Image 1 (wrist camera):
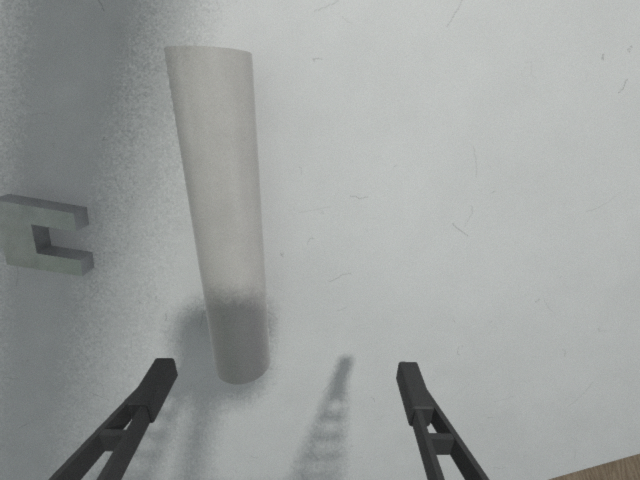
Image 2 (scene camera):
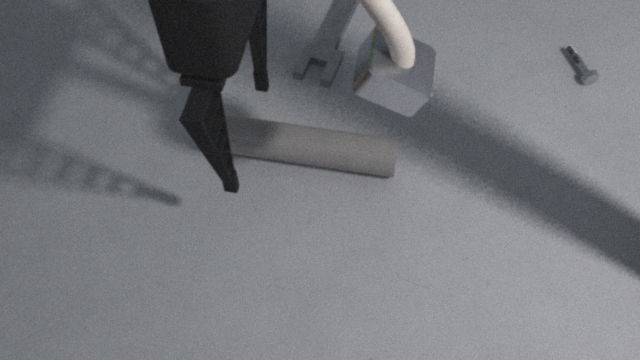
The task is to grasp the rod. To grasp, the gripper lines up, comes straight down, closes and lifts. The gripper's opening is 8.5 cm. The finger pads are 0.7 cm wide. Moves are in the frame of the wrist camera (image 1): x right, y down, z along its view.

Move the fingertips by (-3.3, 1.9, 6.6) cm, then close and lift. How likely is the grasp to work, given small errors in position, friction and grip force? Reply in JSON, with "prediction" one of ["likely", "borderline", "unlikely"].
{"prediction": "borderline"}

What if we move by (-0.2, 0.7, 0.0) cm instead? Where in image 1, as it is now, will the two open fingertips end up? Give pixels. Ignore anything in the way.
(171, 384) and (391, 387)

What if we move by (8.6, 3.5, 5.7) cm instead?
(374, 387) and (522, 389)

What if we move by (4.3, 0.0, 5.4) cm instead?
(298, 327) and (449, 329)

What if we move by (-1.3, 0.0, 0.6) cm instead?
(150, 361) and (361, 364)

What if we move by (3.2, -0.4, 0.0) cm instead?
(259, 355) and (479, 359)

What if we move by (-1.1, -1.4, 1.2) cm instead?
(163, 322) and (363, 325)
